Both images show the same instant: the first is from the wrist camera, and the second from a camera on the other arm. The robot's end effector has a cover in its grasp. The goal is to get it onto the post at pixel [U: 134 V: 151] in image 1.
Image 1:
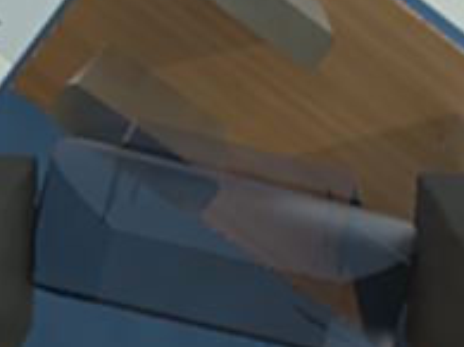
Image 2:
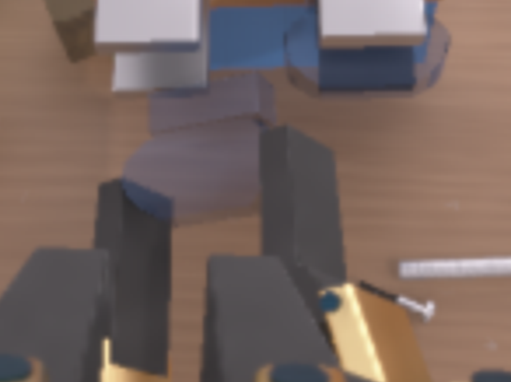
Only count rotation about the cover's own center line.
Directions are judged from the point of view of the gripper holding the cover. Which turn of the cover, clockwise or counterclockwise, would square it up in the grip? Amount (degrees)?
11 deg counterclockwise
